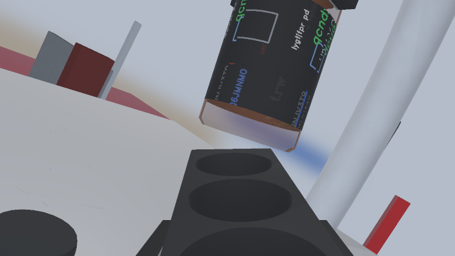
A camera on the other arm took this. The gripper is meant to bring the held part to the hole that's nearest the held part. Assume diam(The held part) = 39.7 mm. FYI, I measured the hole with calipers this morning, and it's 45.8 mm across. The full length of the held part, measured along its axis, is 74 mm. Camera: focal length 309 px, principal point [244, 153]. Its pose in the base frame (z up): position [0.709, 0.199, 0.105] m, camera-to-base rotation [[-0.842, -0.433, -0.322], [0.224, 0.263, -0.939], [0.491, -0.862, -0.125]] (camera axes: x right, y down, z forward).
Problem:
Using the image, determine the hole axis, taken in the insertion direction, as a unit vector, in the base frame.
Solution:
[-0.50, 0.00, -0.87]
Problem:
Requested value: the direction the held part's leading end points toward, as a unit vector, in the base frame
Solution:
[-0.16, 0.14, -0.98]
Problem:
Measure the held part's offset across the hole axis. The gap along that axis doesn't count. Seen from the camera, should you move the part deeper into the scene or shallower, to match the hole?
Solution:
Deeper
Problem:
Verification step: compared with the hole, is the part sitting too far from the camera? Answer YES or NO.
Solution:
NO
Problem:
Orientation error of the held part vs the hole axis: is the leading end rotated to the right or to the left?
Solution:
Left
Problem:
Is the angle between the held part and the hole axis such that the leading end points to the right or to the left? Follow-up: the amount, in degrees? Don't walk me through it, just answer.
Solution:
Left, 18 degrees
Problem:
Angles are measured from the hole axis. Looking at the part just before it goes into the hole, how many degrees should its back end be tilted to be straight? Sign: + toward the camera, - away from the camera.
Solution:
+13°
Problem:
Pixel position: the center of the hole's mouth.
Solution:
[240, 196]
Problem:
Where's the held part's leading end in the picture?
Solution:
[245, 138]
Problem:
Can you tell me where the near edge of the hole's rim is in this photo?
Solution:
[239, 221]
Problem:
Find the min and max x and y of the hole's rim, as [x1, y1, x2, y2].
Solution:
[187, 178, 292, 221]
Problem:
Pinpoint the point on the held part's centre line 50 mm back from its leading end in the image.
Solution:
[285, 15]
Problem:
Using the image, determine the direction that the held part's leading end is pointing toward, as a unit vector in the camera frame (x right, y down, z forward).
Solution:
[-0.31, 0.95, 0.04]
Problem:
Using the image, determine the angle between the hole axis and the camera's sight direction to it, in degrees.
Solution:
66 degrees
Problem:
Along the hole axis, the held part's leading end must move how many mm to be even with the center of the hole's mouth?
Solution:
28 mm
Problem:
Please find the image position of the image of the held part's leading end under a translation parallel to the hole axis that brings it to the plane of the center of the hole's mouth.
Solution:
[245, 203]
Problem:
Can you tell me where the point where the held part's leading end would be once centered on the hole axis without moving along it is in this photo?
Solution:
[240, 134]
